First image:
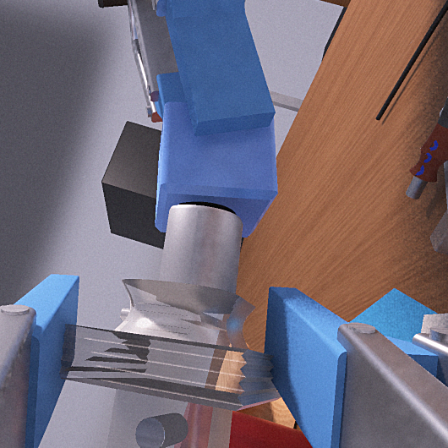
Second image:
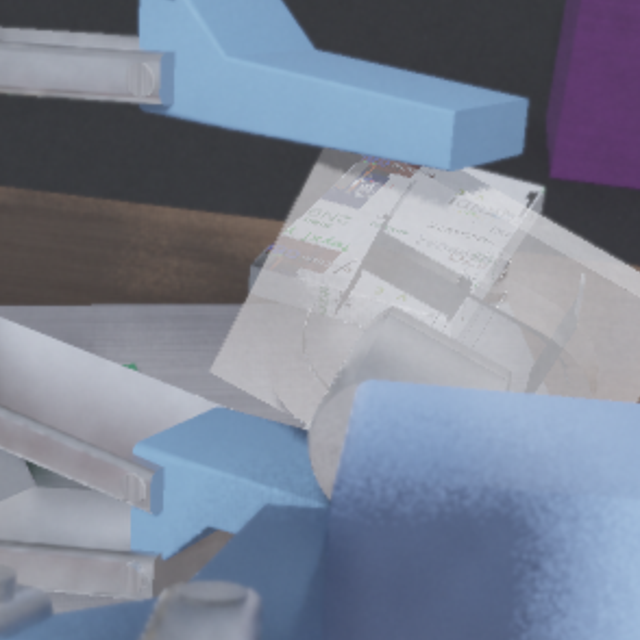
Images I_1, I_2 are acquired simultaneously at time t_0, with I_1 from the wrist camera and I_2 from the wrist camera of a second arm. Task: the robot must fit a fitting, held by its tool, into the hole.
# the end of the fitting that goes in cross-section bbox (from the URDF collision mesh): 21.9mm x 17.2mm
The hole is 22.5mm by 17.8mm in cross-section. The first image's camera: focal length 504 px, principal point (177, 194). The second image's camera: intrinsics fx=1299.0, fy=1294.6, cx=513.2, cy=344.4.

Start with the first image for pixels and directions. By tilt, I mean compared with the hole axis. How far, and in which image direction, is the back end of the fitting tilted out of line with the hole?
6° to the left
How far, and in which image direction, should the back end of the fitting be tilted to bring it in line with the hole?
6° to the right
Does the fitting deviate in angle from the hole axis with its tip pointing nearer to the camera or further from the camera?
nearer
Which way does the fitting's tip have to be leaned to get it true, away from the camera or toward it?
Away
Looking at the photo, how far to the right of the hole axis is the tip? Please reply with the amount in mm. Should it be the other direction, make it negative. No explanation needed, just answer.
+1
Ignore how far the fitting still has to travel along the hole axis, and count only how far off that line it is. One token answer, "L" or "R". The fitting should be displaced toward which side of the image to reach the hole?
L
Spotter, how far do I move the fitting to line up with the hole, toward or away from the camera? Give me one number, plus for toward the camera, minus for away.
-12 mm
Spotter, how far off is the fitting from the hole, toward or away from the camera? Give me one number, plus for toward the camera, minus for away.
+12 mm
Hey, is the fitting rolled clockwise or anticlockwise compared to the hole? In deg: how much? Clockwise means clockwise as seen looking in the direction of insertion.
anticlockwise, 23 degrees
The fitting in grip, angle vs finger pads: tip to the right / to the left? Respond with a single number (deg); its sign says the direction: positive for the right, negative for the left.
+5
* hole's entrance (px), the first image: (198, 216)
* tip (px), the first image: (202, 216)
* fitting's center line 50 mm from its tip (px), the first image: (176, 416)
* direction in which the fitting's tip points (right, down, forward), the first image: [0.14, -0.95, 0.29]
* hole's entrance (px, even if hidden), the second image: (501, 486)
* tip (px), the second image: (396, 457)
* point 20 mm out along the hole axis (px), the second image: (497, 422)
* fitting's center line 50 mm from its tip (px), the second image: (460, 306)
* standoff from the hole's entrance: 5 mm
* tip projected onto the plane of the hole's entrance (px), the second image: (393, 474)
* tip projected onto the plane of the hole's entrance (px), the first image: (203, 200)
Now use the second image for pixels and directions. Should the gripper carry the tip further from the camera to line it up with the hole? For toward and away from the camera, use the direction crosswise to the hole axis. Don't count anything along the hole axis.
yes
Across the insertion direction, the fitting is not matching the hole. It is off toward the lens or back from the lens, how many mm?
Toward the lens, 1 mm.
